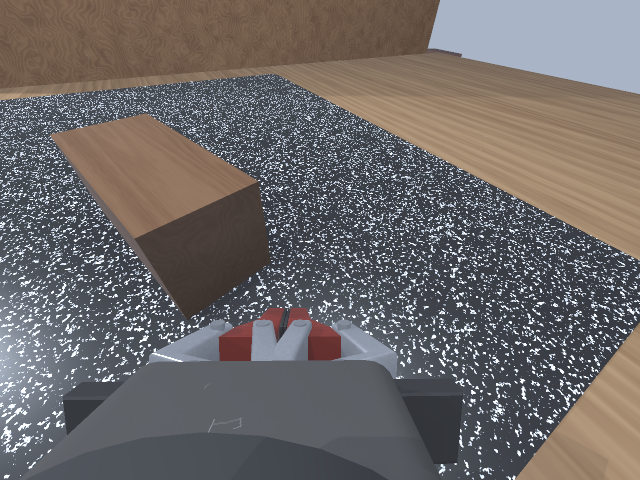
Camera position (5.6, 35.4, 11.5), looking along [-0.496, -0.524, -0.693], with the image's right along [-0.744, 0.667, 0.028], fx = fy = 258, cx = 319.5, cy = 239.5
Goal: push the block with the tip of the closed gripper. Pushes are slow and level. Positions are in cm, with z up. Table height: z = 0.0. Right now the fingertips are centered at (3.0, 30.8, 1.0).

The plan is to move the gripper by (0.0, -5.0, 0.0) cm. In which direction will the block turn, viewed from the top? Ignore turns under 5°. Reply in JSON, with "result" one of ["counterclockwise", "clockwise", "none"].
{"result": "none"}
